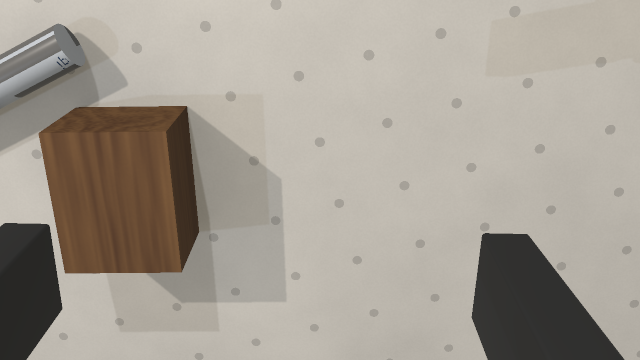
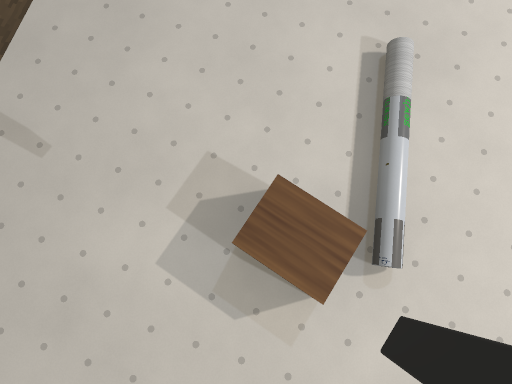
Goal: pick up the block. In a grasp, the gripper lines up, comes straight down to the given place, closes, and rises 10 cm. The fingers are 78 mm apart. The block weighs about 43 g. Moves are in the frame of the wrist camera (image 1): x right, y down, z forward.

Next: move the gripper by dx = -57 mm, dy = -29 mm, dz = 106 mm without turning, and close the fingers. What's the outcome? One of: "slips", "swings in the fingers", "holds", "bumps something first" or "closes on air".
holds

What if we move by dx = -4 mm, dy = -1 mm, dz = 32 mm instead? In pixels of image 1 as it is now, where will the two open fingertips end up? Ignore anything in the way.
(95, 247) and (424, 254)

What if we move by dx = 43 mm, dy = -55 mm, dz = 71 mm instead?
(301, 53) and (561, 58)

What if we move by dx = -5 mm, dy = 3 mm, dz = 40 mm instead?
(103, 257) and (416, 264)
